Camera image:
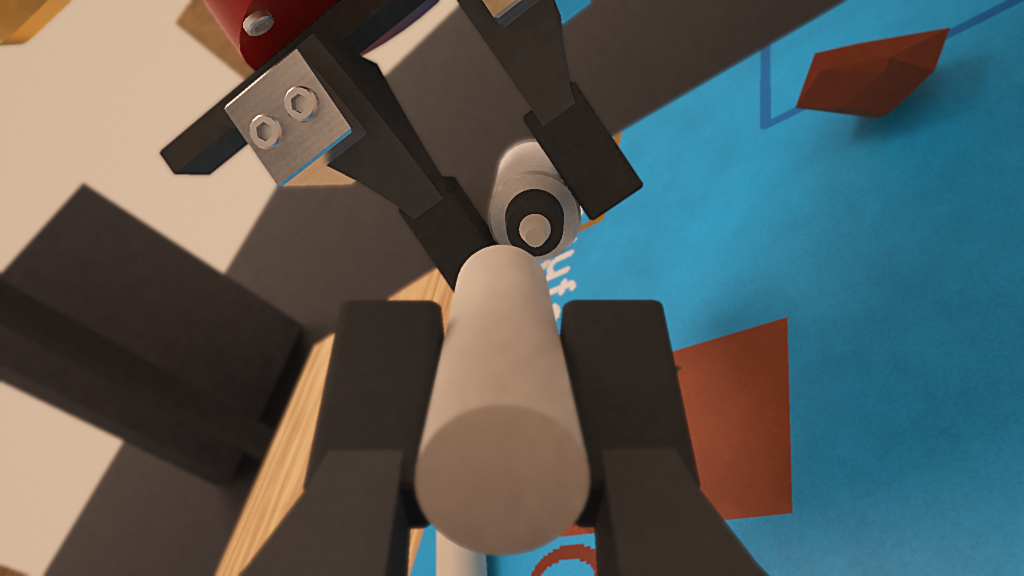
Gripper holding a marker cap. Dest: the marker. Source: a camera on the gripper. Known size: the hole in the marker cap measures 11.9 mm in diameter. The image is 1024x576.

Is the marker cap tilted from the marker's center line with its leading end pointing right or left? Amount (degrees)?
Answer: Left, 2°
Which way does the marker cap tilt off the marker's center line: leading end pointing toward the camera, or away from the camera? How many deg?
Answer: Away, 1°
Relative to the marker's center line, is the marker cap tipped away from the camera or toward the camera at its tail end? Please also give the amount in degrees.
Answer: Toward, 1°
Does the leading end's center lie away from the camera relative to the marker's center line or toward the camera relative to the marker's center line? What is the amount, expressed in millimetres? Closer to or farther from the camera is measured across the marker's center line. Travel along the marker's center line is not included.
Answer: Away, 3.9 mm
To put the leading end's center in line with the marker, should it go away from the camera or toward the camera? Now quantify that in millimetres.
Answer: Toward, 3.9 mm
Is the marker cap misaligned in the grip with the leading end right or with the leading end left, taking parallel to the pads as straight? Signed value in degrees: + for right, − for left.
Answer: 0
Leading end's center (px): x=502, y=288
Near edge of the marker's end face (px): x=535, y=228
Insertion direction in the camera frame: [0.02, -0.32, 0.95]
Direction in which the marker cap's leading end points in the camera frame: [-0.01, -0.30, 0.95]
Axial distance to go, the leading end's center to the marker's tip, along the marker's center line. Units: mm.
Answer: Hard to tell from nearly end-on: probably 14 to 26 mm. A look from the side would settle it.
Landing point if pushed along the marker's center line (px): x=505, y=258
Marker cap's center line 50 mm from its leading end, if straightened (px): x=480, y=489
